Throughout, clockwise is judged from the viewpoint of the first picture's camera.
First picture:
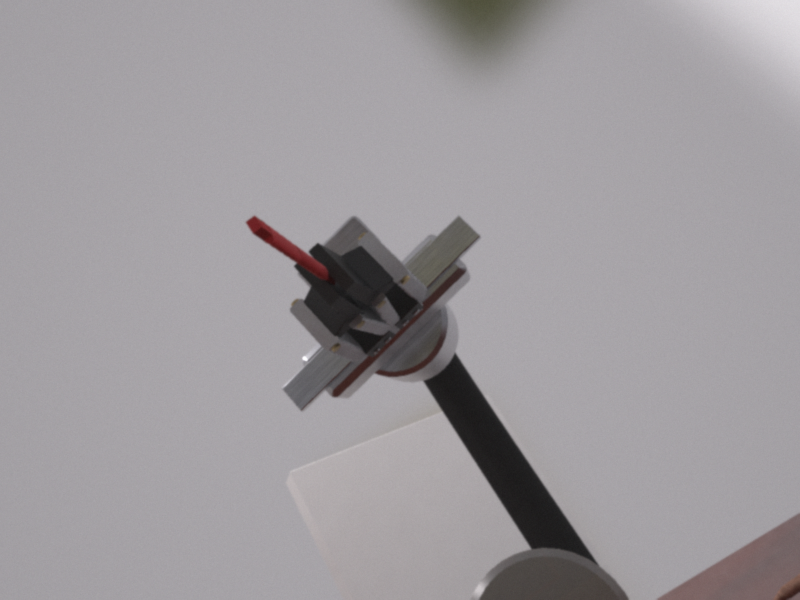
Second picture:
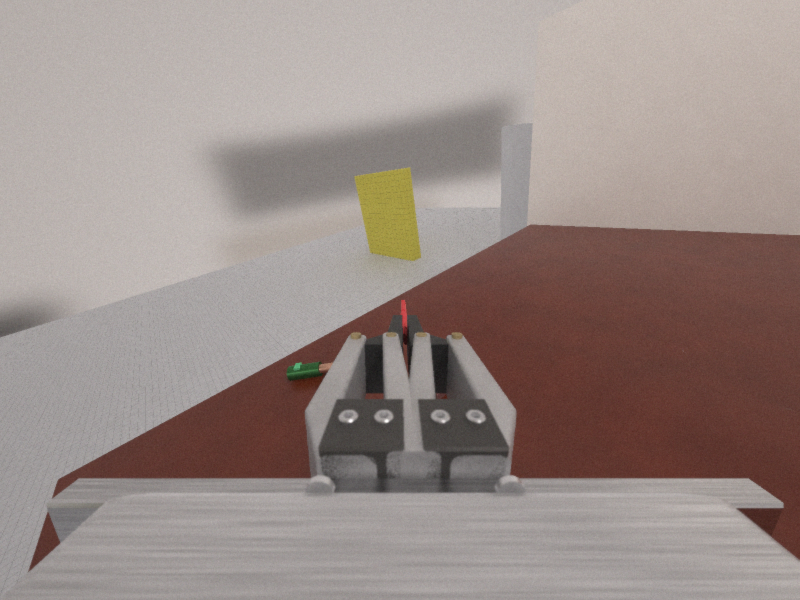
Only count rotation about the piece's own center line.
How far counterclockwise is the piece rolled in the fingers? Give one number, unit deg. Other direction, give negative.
-9
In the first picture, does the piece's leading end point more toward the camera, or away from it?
Toward
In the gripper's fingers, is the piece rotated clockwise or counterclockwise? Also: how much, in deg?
9° clockwise
